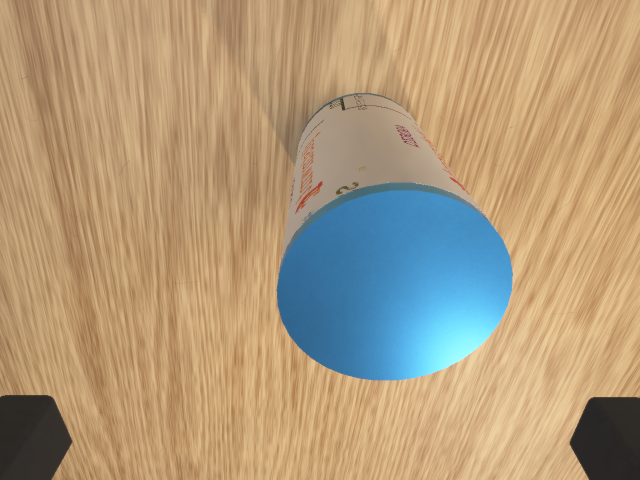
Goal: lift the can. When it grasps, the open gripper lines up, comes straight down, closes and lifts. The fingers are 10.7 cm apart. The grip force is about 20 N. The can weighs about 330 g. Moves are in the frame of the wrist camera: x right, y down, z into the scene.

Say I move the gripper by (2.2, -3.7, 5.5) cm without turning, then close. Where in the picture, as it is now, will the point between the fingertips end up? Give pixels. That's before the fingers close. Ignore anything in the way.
(386, 242)

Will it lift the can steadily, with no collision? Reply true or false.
true

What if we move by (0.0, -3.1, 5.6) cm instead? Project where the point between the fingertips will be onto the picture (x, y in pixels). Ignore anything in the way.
(320, 259)

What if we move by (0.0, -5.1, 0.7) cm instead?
(320, 181)

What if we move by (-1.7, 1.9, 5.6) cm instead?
(271, 407)

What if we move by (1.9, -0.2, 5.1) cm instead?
(377, 348)

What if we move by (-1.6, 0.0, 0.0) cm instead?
(243, 420)

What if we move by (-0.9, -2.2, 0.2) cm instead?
(280, 315)
